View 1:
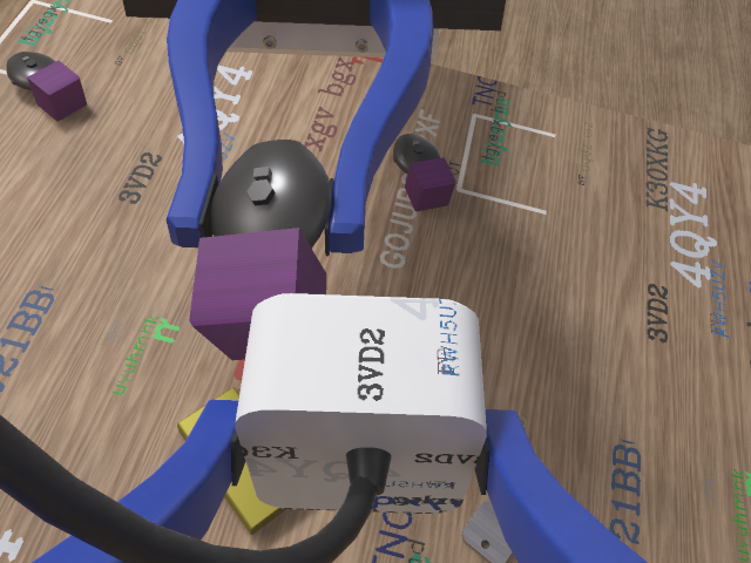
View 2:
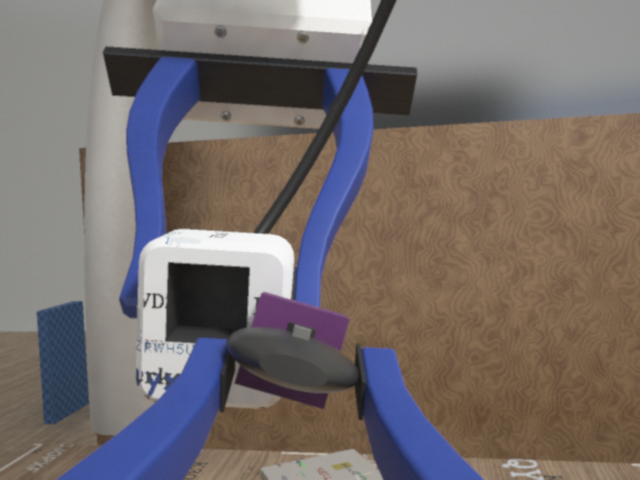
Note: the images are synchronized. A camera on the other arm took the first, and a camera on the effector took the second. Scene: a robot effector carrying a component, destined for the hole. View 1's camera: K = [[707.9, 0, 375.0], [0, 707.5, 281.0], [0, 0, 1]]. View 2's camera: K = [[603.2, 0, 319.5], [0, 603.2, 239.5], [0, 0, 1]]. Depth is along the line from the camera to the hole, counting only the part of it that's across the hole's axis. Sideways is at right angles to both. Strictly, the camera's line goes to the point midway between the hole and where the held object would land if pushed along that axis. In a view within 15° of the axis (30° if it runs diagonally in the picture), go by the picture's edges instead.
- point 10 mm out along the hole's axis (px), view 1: (373, 298)
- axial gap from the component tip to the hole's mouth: 3.8 mm
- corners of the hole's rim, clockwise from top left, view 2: (167, 261), (250, 266), (246, 346), (165, 341)
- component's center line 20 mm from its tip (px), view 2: (292, 351)
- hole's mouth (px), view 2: (207, 304)
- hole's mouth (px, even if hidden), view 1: (372, 340)
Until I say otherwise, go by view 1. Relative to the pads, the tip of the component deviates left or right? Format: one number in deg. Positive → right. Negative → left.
+2
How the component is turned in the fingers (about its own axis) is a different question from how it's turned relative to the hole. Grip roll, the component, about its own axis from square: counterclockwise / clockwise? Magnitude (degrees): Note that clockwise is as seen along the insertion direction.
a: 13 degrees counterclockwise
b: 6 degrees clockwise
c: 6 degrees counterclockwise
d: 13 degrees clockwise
d
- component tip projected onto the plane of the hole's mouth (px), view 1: (257, 357)
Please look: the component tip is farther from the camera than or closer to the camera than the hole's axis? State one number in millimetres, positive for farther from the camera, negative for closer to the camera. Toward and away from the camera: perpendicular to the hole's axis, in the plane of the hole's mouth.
+9.8
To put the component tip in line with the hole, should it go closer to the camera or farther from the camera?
closer
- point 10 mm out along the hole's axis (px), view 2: (200, 313)
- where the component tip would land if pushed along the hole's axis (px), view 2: (292, 338)
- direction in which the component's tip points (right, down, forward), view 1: [0.00, 0.90, -0.43]
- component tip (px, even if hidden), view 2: (291, 342)
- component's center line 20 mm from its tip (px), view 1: (266, 254)
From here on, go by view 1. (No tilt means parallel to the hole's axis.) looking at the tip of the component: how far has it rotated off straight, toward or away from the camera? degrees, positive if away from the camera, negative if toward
+11°
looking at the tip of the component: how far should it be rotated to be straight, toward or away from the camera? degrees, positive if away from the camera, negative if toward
-11°
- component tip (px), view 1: (259, 341)
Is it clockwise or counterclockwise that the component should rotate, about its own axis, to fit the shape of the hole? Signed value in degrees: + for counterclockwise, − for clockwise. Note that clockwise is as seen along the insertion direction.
+13
